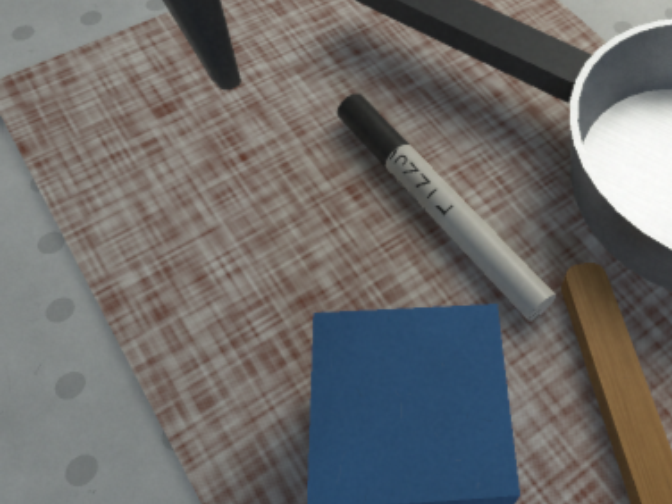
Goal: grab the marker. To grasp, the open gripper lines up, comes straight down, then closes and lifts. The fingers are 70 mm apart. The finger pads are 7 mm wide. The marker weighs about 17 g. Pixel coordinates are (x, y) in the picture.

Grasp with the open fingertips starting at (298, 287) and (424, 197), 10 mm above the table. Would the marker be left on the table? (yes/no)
yes
